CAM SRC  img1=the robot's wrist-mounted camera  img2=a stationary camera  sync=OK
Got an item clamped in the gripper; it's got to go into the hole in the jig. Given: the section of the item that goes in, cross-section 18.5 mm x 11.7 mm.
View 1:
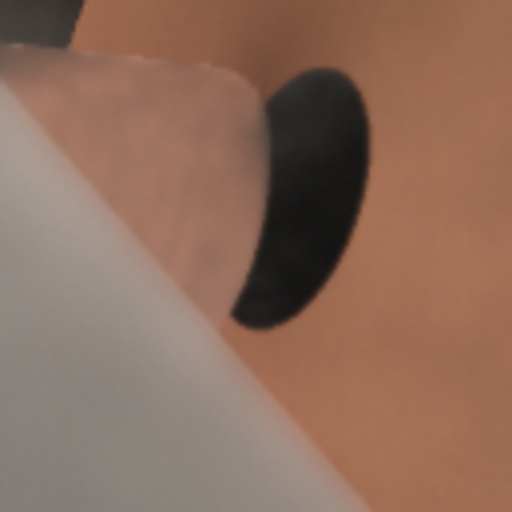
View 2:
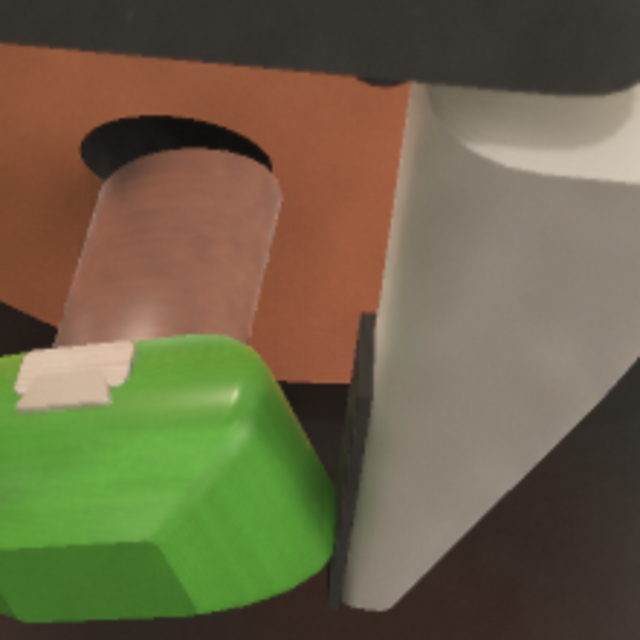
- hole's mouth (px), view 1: [283, 203]
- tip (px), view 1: [202, 221]
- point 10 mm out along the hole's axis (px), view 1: [108, 196]
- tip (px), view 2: [190, 190]
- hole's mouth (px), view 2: [175, 160]
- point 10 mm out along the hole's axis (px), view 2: [164, 233]
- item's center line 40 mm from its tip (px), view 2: [104, 513]
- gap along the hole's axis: 3.9 mm
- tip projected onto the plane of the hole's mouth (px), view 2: [194, 162]
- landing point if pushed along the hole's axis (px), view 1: [270, 224]

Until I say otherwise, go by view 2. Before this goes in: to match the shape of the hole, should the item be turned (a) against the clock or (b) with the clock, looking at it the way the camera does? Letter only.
b

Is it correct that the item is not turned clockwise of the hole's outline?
Yes

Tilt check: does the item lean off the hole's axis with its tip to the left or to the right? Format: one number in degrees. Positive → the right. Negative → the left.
5

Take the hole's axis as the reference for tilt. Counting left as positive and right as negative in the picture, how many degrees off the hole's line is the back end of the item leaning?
5°

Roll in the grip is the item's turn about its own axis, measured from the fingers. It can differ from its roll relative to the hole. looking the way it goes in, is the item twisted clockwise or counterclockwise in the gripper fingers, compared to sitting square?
counterclockwise

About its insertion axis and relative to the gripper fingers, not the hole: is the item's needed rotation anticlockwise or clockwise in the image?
clockwise

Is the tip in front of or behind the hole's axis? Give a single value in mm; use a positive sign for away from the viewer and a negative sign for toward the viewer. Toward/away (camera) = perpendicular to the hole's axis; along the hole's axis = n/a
-0.1

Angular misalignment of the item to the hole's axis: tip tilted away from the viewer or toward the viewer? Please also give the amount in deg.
toward, 1 degree

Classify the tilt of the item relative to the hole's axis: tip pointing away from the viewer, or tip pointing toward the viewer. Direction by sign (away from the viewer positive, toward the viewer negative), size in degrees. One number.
-1

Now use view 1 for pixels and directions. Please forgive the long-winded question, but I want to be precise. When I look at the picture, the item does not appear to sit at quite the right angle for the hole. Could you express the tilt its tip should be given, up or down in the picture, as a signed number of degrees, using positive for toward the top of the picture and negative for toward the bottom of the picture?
+4°

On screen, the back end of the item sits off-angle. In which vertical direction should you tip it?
Down
